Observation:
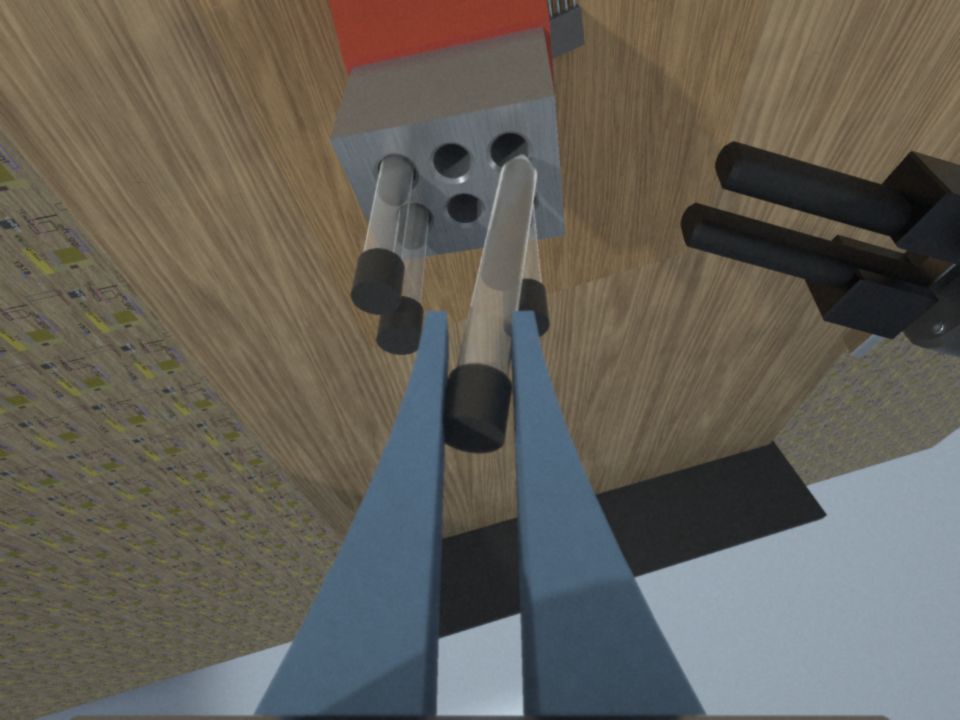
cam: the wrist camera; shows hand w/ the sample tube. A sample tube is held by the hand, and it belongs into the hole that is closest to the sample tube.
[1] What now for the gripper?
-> Tilt the sample tube's tail end 8° to the right and 4° away from the viewer, pivoting on its tip. Move the sample tube 3.9 mm to the left. Then slide it straight in.
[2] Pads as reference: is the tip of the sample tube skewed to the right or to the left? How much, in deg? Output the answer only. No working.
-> 9° right
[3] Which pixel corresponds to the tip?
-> (521, 158)
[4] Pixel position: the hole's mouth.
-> (509, 153)
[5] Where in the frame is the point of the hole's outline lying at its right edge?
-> (529, 151)
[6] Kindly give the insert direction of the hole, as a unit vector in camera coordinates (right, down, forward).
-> [0.00, -0.81, 0.59]
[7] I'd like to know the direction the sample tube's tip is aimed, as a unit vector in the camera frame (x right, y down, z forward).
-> [0.15, -0.77, 0.62]
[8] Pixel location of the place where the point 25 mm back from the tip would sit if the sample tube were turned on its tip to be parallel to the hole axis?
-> (526, 206)
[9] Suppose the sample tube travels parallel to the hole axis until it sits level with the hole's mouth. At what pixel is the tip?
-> (521, 151)
